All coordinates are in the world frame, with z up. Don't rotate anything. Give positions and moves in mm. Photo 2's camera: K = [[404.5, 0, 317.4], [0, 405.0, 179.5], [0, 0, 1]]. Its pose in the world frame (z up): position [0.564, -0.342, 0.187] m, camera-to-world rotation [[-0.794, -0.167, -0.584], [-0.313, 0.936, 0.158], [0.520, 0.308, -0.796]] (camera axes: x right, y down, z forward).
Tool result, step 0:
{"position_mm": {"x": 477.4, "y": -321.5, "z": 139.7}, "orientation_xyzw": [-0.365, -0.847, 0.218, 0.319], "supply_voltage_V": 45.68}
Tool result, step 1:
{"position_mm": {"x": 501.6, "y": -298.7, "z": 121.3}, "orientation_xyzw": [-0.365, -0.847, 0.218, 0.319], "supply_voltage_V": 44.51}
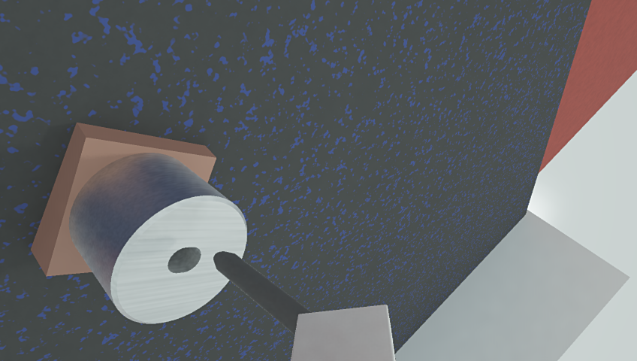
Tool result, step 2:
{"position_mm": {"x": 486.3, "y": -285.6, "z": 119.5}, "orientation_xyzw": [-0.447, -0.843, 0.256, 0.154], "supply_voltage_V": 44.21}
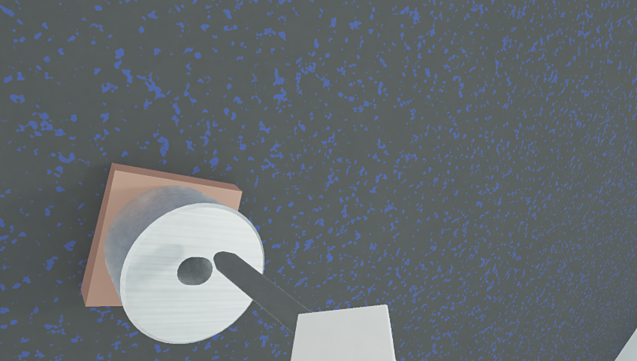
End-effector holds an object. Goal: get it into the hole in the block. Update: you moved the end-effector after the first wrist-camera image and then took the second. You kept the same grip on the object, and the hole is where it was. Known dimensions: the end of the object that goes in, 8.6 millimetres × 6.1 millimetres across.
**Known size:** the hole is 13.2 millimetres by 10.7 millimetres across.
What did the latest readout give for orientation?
[-0.447, -0.843, 0.256, 0.154]

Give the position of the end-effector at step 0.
{"x": 477.4, "y": -321.5, "z": 139.7}

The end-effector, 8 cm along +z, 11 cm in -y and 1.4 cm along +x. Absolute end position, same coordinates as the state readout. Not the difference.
{"x": 500.3, "y": -395.6, "z": 199.5}

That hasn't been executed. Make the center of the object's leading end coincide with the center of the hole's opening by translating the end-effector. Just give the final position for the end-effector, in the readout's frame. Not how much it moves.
{"x": 487.8, "y": -273.2, "z": 107.0}
